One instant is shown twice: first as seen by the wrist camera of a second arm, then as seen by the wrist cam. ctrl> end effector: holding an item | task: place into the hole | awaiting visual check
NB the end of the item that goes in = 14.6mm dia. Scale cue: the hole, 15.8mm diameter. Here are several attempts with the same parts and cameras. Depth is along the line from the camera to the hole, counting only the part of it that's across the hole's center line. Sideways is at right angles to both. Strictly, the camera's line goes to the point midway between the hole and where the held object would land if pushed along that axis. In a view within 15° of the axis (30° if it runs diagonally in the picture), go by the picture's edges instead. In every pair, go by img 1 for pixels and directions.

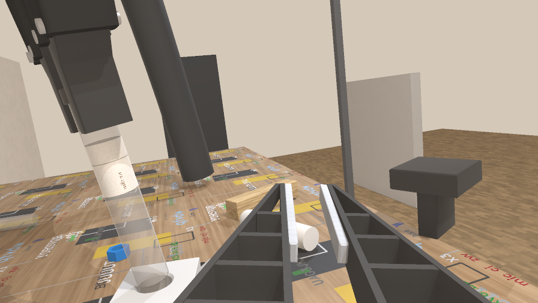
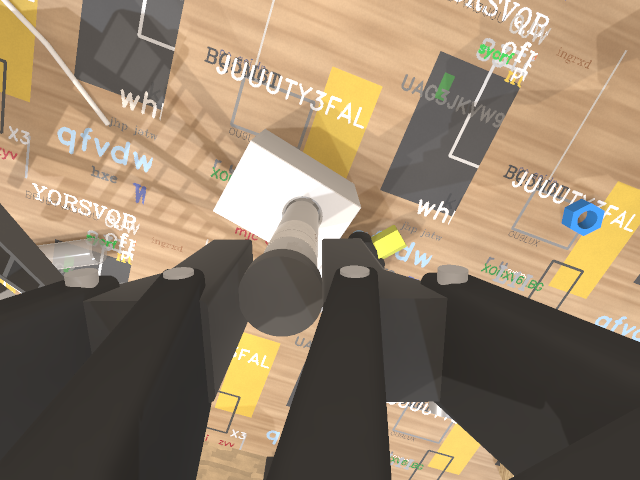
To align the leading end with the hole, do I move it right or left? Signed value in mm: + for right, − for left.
0.0
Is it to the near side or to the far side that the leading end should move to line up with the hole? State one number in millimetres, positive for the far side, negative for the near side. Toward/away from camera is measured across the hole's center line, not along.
0.1
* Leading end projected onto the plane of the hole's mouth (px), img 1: (154, 282)

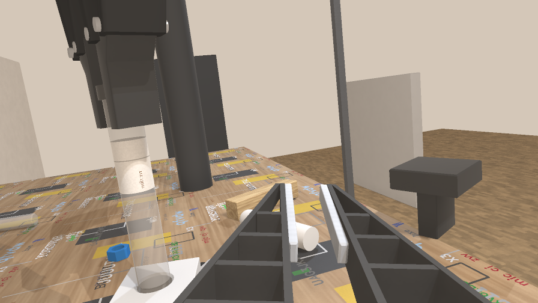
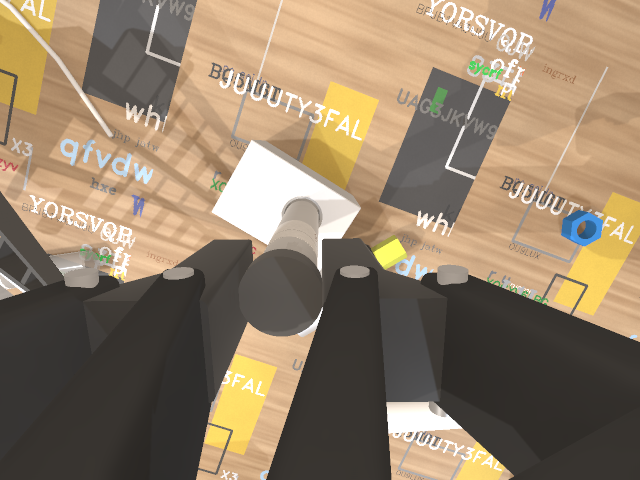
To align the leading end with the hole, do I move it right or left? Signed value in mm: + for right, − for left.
-0.1
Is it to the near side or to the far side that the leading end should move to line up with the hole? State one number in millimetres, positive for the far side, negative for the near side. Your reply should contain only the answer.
0.0
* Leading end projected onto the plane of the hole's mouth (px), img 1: (154, 282)
